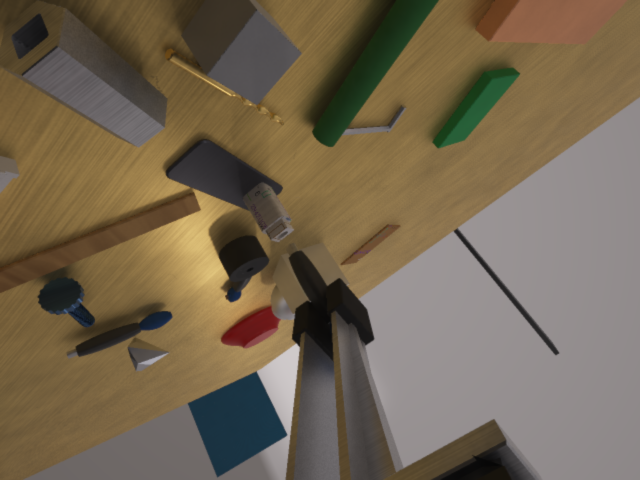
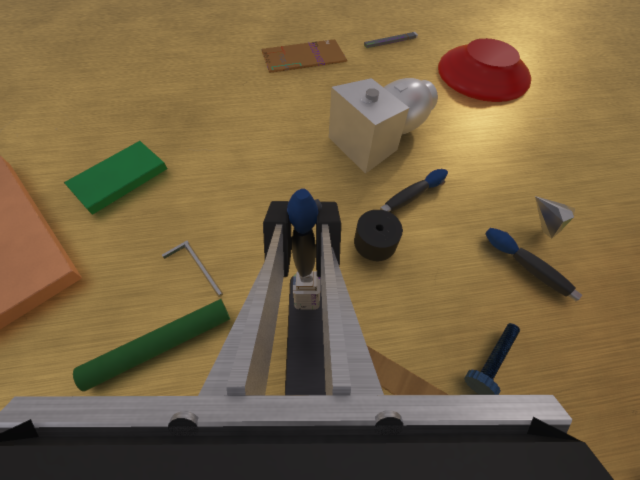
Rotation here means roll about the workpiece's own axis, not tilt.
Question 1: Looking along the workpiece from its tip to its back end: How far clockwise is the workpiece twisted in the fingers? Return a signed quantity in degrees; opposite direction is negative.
26.8
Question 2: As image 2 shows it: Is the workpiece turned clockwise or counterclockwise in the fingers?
counterclockwise
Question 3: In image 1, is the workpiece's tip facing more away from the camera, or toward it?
away
